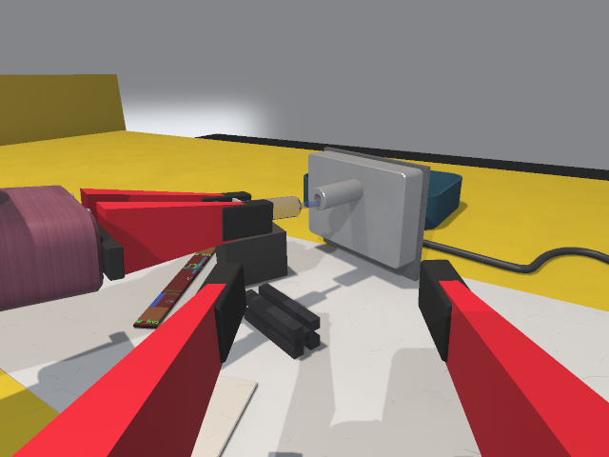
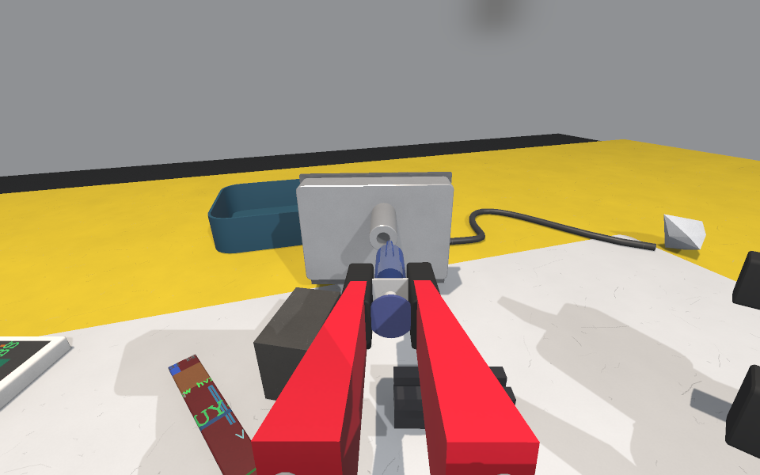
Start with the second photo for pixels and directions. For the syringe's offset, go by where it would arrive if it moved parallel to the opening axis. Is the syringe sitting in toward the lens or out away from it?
out
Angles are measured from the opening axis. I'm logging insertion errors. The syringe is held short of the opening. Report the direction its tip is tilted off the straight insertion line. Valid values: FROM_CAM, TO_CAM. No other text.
FROM_CAM
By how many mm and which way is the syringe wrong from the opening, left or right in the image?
3.6 mm right
